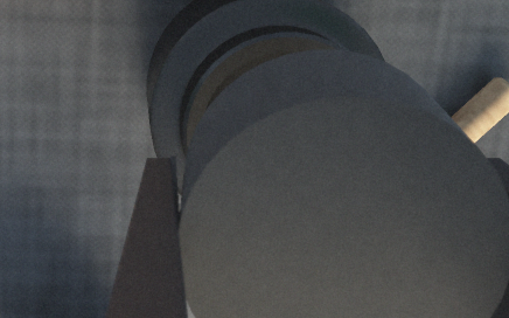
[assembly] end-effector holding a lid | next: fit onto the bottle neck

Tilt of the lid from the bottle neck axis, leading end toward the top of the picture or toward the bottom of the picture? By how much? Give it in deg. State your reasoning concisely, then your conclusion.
Leading end at (317, 180)
20 mm back along its center line: (332, 227)
If it were straight, that would be at (346, 221)
The difference has a component of 6.9 px toward the bottom of the picture
At about 6.02 px/mm, that's 6.9 / 6.02 = 1.1 mm
Its rear end leans asin(1.1 / 20) = 3° that way, so its leading end points toward the top of the picture
So: Up, 3 deg

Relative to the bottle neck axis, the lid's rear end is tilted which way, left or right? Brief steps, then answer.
Leading end at (317, 180)
20 mm back along its center line: (332, 227)
If it were straight, that would be at (346, 221)
The difference has a component of 13.1 px left
At about 6.43 px/mm, that's 13.1 / 6.43 = 2.0 mm
Its rear end leans asin(2.0 / 20) = 6° that way, so its leading end points right
So: Left

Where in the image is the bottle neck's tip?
(283, 134)

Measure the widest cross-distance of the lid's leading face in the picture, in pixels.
273 px

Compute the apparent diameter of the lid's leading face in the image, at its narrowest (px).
246 px

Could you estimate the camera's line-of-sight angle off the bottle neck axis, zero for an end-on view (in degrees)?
19 deg

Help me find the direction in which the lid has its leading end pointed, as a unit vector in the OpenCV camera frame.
[0.10, -0.34, 0.93]

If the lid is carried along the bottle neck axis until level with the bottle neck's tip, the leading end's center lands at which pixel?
(284, 133)

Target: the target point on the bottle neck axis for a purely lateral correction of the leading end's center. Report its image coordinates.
(317, 181)
